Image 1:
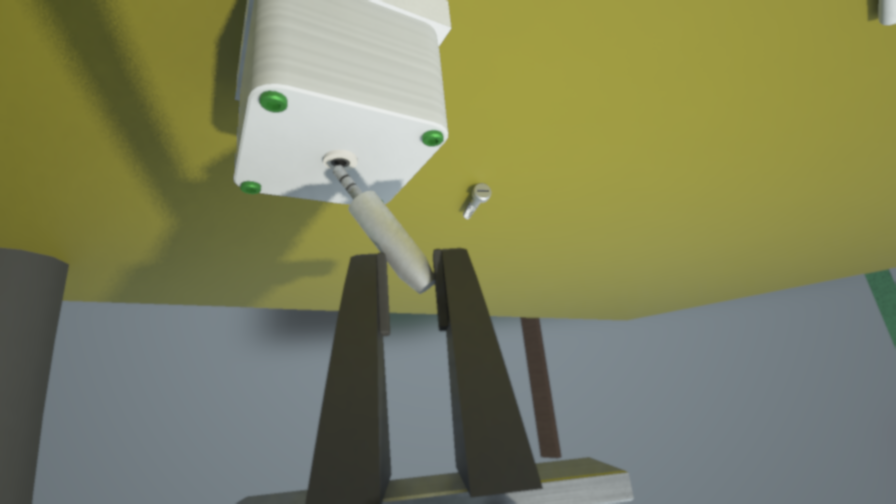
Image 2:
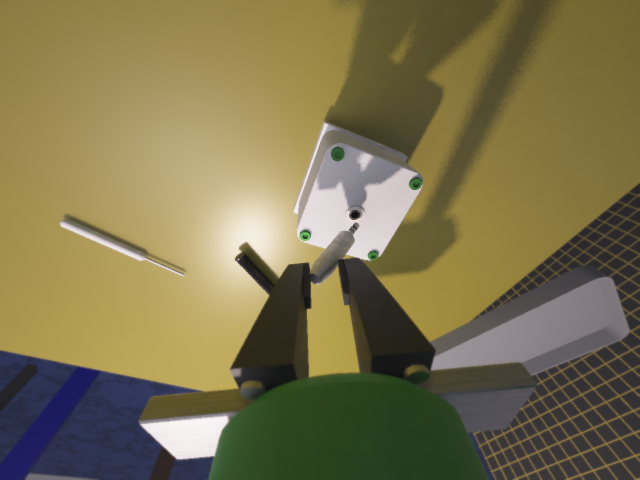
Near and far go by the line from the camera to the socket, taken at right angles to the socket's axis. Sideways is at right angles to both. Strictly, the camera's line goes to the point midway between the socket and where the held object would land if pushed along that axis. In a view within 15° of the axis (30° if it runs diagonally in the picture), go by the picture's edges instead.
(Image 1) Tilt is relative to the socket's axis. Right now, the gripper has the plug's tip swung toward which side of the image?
Left
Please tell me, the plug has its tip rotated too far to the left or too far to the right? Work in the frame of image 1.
Too far to the left.
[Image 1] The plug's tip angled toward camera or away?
away
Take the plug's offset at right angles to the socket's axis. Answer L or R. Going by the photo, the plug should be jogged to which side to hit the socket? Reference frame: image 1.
R
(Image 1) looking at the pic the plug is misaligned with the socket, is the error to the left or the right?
to the left
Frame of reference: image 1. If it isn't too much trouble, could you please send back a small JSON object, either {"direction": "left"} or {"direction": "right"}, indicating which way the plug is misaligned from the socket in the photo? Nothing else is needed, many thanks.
{"direction": "left"}
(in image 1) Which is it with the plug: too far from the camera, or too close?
Too close to the camera, 3.7 mm.
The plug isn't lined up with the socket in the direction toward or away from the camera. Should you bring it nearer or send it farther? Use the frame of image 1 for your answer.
Farther
